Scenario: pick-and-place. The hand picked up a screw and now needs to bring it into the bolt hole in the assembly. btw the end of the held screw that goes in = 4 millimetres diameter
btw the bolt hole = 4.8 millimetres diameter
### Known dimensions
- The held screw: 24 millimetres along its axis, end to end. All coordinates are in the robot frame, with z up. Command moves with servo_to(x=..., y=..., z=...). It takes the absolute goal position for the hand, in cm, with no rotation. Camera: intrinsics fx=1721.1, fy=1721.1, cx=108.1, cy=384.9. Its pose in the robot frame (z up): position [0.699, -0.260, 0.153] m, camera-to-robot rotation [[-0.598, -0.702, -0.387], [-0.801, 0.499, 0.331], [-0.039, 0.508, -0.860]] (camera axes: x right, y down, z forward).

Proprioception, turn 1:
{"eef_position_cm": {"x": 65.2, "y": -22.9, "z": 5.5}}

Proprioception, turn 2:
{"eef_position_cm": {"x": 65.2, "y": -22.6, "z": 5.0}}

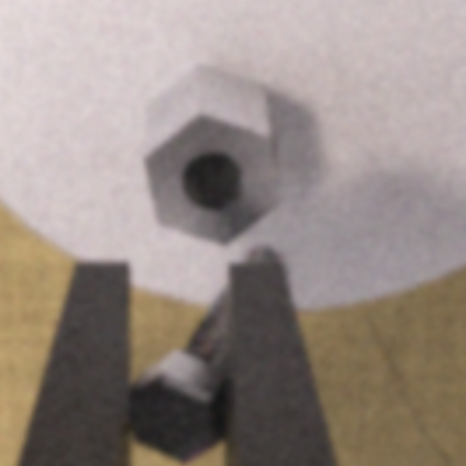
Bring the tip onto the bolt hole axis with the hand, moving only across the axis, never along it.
servo_to(x=66.0, y=-22.6, z=5.0)
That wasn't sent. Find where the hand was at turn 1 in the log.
{"x": 65.2, "y": -22.9, "z": 5.5}
